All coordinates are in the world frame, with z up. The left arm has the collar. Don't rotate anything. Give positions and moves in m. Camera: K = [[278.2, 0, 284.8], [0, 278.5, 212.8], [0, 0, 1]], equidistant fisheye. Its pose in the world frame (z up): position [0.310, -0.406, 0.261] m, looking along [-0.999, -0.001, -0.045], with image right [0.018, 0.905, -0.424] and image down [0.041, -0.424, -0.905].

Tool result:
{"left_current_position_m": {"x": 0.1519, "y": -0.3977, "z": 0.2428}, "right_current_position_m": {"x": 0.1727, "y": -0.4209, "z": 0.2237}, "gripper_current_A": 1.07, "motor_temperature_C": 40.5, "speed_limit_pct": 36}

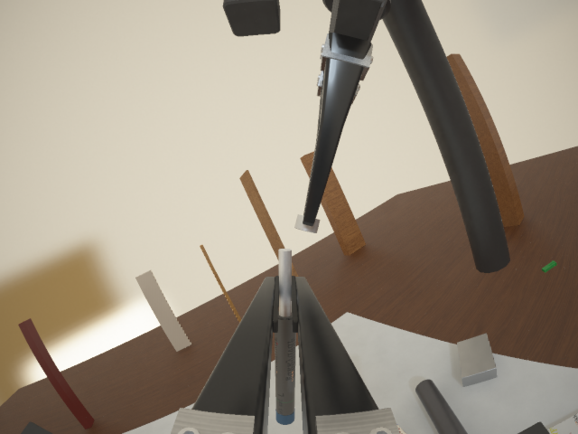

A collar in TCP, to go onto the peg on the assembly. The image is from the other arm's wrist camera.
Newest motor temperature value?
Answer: 40.5 C
